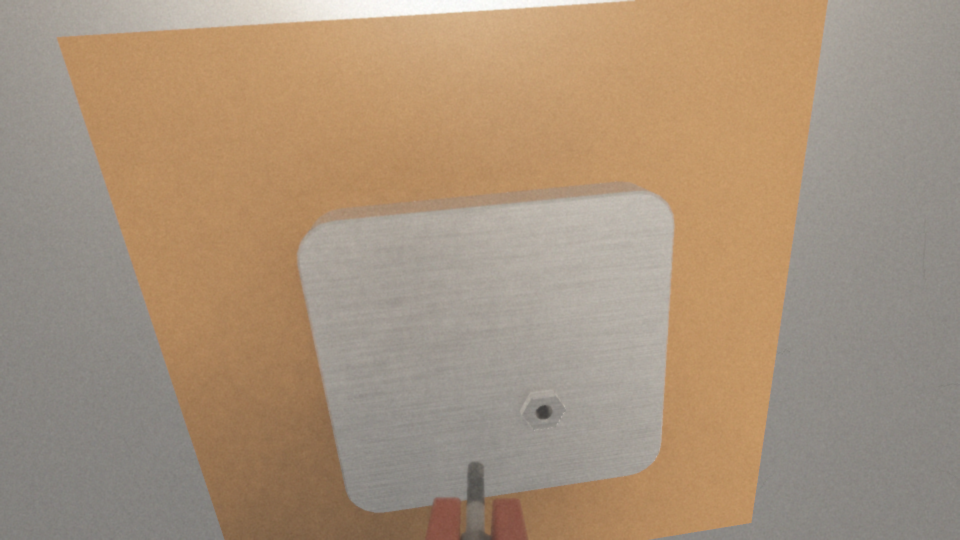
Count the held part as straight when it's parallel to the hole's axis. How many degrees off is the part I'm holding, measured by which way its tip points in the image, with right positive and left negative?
8°
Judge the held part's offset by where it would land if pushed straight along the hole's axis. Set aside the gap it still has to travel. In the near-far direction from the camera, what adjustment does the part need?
Move it farther from the camera.
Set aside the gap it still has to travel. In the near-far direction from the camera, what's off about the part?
It's too near the camera.
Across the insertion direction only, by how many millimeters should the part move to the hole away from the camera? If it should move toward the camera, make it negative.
+22.4 mm
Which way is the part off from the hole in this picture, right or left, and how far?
Left, 17.2 mm
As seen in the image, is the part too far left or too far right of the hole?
Too far left
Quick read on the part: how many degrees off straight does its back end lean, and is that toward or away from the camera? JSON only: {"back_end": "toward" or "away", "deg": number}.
{"back_end": "away", "deg": 4}
